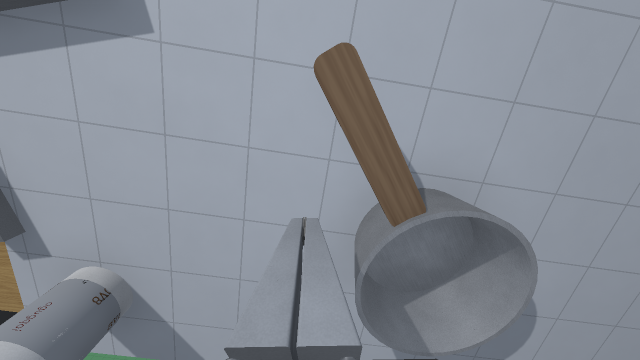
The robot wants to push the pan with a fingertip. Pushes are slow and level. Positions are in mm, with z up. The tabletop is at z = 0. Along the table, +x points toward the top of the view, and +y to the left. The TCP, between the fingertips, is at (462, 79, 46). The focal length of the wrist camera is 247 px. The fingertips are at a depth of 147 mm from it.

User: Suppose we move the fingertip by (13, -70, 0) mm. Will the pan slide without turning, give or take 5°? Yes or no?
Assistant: No

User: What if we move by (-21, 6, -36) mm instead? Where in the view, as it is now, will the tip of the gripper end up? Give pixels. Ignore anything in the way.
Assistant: (300, 223)

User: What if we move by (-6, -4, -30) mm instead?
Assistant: (313, 208)

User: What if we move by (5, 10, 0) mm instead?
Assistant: (287, 214)

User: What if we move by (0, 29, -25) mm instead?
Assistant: (265, 204)

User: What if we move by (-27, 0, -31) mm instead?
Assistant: (308, 233)

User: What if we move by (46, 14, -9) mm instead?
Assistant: (279, 141)

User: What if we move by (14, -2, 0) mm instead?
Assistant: (307, 199)
